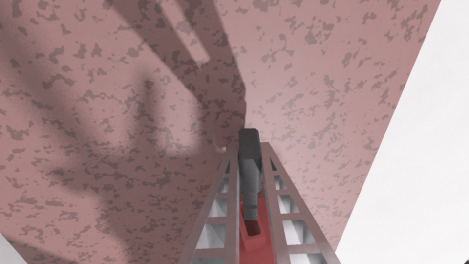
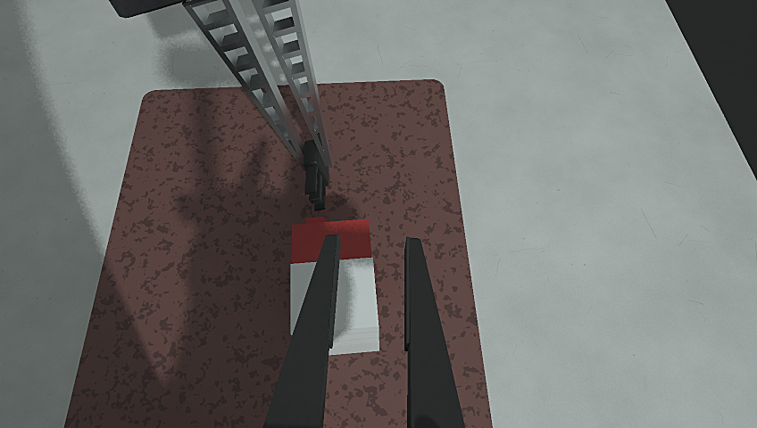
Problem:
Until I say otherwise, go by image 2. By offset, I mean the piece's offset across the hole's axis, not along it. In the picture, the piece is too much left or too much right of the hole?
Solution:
Too much left
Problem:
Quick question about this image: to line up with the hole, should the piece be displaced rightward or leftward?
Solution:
It should be displaced rightward.
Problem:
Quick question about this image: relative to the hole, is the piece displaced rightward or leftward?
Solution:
It's displaced leftward.
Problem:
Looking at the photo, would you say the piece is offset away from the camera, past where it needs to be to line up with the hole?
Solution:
No
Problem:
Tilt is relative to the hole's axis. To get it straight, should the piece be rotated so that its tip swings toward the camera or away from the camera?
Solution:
Away from the camera
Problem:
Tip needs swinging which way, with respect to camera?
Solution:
Away from the camera.
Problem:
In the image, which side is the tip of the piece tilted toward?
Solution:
Left
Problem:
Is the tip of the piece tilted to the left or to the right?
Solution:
The tip is tilted to the left.
